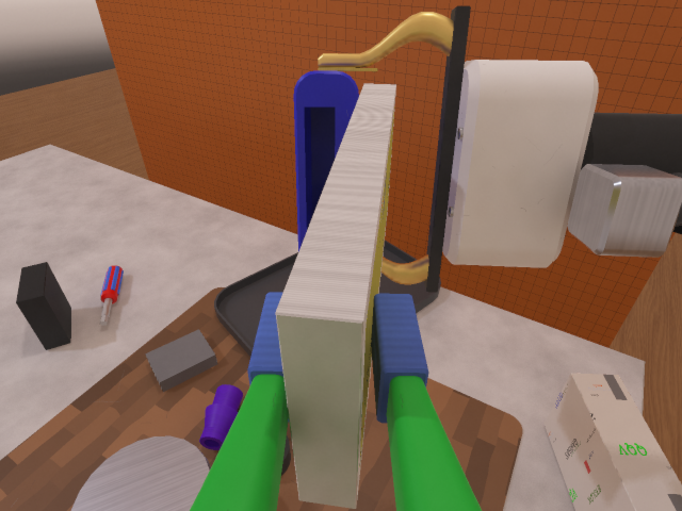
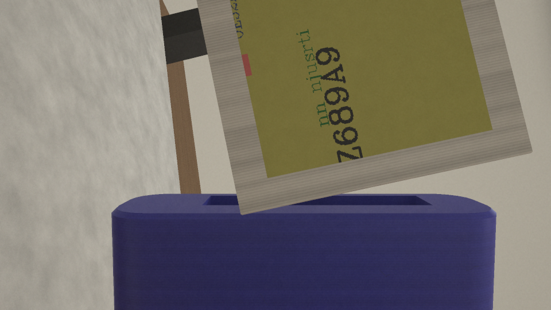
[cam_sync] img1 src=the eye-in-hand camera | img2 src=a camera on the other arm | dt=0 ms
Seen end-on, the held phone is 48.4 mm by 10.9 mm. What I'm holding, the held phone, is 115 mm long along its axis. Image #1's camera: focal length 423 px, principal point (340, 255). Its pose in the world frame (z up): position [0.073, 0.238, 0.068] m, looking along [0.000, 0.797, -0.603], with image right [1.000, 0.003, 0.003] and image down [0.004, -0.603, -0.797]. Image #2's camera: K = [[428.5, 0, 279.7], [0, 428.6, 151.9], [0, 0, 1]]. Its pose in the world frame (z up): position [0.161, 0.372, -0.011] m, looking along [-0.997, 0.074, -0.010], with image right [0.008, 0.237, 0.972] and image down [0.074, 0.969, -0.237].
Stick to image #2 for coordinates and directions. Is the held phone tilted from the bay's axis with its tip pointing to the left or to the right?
Right
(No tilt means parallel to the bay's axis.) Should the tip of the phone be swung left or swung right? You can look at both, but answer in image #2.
It should be swung left.
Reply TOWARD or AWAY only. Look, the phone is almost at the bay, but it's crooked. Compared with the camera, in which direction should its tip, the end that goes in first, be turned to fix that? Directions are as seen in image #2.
AWAY
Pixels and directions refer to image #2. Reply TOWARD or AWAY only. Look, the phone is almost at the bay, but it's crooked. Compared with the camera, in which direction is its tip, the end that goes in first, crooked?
TOWARD
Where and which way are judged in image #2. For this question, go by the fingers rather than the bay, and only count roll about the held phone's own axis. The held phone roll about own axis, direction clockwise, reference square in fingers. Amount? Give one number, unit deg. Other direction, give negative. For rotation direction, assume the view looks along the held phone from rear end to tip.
-0.8
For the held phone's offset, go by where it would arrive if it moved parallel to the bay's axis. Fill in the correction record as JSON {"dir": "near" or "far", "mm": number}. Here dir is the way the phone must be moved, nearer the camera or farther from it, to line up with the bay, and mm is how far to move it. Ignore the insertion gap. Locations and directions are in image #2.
{"dir": "far", "mm": 20.0}
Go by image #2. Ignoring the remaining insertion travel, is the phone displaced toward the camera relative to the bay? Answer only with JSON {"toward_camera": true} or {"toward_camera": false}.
{"toward_camera": true}
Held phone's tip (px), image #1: (377, 151)
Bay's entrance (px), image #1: (320, 172)
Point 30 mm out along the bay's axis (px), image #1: (315, 191)
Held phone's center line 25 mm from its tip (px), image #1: (371, 180)
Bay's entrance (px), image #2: (315, 200)
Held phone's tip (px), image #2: (379, 183)
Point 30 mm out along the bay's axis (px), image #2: (316, 66)
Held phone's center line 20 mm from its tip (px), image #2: (354, 73)
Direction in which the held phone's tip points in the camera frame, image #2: [0.21, 0.98, -0.06]
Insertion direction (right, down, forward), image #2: [0.00, 1.00, 0.07]
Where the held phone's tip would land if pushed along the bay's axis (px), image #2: (378, 222)
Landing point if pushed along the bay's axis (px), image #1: (375, 148)
